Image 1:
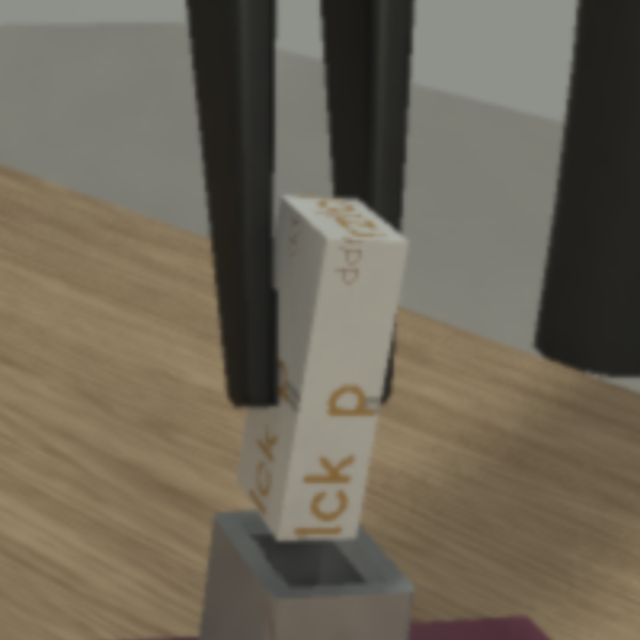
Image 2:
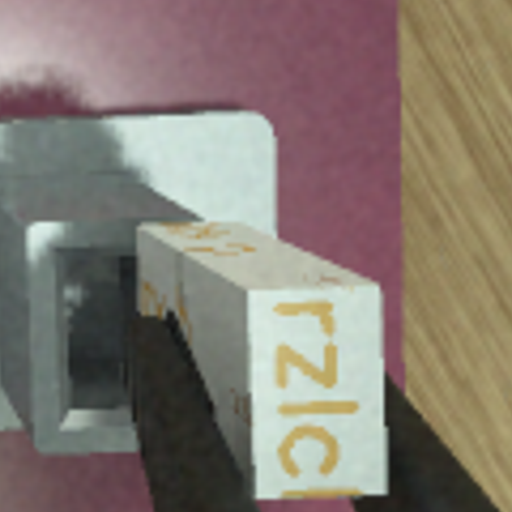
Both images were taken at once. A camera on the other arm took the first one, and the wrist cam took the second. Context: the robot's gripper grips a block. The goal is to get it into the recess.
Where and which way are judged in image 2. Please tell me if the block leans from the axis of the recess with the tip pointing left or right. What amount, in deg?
right, 1°
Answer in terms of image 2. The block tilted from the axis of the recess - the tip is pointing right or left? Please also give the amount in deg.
right, 1°
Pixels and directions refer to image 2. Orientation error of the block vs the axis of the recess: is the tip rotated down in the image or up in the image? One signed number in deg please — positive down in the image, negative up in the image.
+2
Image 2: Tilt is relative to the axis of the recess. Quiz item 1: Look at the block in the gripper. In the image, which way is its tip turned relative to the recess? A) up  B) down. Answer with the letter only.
B
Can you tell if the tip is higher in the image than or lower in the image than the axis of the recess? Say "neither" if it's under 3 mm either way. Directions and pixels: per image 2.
higher
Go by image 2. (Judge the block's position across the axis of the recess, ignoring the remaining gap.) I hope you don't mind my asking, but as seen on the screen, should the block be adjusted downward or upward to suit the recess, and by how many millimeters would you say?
Downward, 7.3 mm
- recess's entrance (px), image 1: (311,550)
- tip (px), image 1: (294,509)
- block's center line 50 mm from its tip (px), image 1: (343,218)
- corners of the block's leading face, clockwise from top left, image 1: (236,481), (310,480), (355,538), (277,540)
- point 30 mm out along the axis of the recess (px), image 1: (334,384)
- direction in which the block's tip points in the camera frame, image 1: [-0.16, 0.95, 0.27]
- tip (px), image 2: (189,302)
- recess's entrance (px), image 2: (120,335)
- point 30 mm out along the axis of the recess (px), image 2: (177,395)
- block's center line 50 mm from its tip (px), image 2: (317,392)
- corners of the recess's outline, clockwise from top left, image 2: (68,261), (167,256), (171,410), (73,414)
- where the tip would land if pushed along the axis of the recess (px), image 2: (168,285)
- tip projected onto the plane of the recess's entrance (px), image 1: (286,570)
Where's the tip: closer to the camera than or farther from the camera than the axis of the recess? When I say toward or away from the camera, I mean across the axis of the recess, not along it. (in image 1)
closer
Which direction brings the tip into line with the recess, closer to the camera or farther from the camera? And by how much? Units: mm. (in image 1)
farther, 9.1 mm
